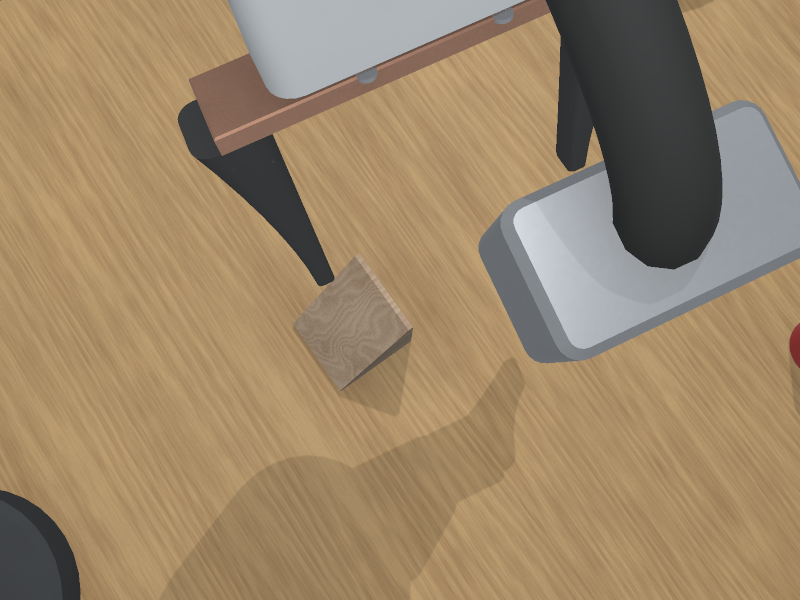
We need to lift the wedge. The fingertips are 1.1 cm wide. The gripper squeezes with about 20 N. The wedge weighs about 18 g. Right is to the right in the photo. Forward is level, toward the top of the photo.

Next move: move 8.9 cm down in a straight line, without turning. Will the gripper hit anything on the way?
Yes
